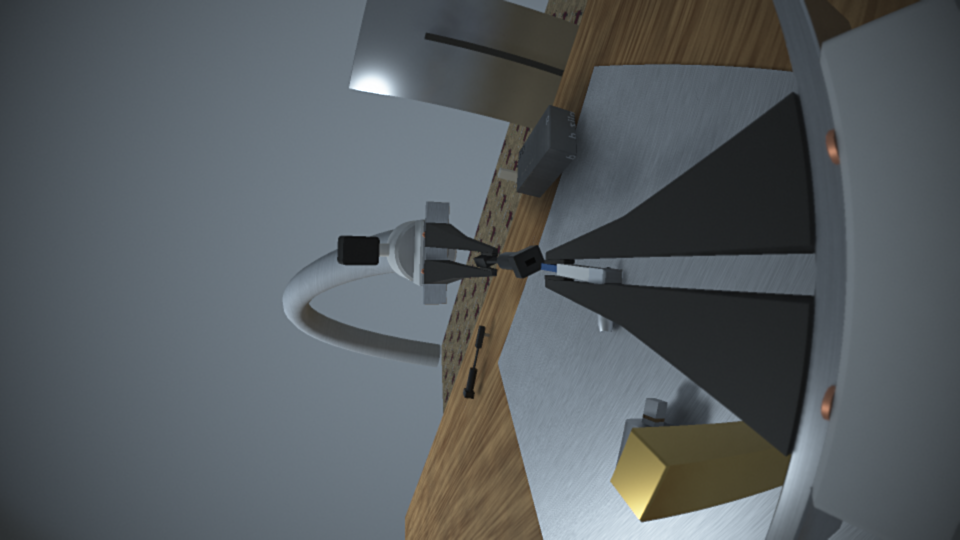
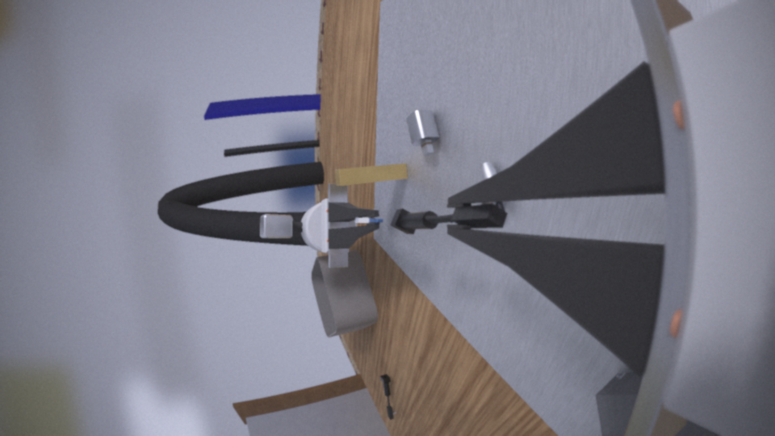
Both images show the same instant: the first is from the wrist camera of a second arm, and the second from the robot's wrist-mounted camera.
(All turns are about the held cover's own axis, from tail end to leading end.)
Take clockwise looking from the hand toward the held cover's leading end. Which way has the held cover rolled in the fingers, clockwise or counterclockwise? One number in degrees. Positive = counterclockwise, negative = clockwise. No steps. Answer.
-25

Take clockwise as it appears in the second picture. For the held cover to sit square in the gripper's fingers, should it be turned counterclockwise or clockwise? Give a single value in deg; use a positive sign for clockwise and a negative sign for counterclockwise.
-25

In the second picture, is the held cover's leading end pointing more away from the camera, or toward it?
away

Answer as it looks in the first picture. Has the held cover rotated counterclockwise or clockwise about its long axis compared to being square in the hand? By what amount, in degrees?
counterclockwise, 25°
